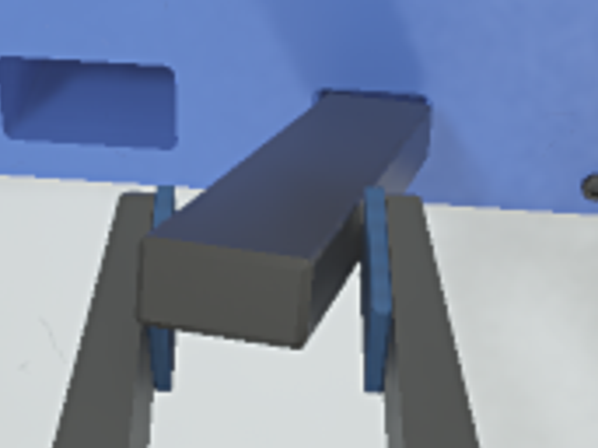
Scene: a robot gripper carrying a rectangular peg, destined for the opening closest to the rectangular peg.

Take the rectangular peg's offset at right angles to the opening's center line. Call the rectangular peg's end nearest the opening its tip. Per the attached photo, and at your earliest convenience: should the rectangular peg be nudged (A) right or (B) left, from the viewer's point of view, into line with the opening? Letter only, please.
B
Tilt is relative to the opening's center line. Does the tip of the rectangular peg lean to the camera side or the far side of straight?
It leans to the far side, by 20°.
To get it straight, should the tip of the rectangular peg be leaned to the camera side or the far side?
Lean it 20° to the camera side.
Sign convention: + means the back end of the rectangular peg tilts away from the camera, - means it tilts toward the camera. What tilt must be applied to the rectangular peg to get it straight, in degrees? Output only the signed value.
+20
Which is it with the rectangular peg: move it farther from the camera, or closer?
Move it farther from the camera, 2.1 mm.
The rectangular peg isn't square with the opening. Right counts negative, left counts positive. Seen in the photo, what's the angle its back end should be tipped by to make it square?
-9°
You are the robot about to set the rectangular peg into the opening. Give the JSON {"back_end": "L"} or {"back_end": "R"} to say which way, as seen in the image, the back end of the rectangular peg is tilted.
{"back_end": "L"}
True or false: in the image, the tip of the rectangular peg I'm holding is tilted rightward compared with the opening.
True
